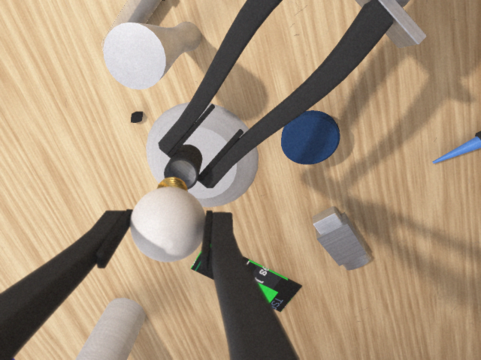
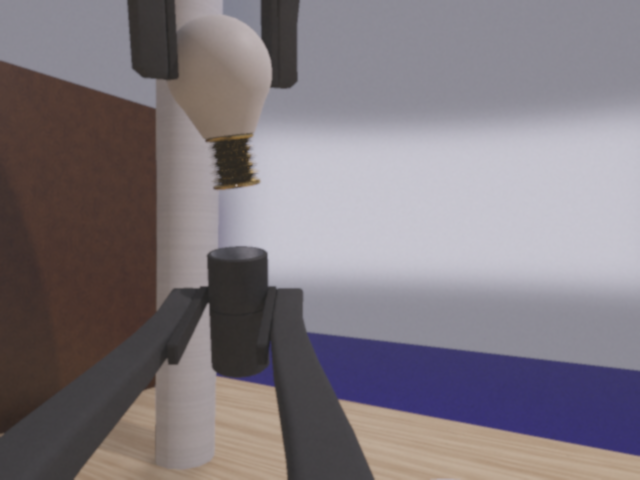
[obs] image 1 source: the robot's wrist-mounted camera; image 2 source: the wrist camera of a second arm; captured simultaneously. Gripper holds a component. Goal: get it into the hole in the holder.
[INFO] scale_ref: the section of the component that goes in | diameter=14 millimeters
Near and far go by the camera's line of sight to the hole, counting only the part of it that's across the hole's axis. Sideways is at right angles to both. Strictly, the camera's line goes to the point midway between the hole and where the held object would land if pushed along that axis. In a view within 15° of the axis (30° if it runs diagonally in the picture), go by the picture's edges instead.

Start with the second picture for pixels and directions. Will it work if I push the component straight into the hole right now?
Not yet. Tilt the component's rear end 7° right and 2° toward the camera, pivoting on its leading end. Shift the component 2.7 mm toward the camera. Then push it straight in.
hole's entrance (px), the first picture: (181, 174)
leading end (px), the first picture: (172, 190)
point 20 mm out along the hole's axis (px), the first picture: (175, 187)
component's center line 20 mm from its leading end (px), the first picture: (170, 210)
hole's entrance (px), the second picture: (237, 252)
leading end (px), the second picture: (237, 186)
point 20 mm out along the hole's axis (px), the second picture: (235, 181)
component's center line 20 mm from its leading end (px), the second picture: (225, 113)
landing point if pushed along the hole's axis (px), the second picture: (239, 250)
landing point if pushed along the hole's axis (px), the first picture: (177, 178)

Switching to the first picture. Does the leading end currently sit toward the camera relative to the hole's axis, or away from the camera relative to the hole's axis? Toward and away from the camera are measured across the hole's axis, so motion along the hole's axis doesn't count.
away

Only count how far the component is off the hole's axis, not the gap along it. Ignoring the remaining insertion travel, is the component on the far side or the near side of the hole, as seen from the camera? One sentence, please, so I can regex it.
It is on the far side.
